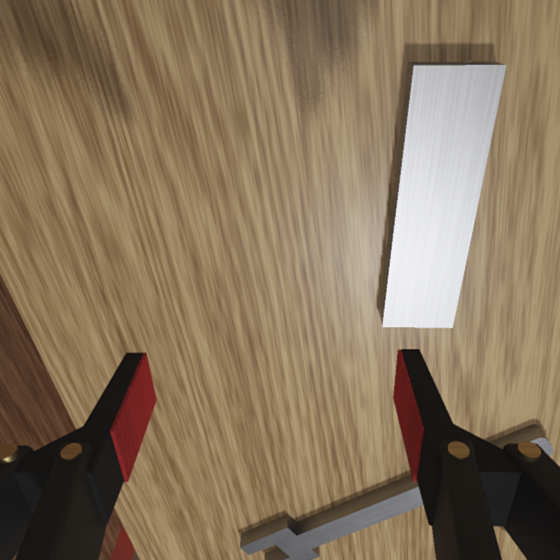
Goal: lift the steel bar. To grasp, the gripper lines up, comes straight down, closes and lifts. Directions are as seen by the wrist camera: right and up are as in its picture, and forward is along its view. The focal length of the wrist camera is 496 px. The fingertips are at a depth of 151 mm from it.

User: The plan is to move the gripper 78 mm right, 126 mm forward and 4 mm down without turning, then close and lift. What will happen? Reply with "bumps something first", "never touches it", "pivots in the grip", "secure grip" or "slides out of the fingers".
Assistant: never touches it

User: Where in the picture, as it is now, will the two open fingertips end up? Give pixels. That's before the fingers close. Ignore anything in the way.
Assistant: (349, 340) and (483, 338)
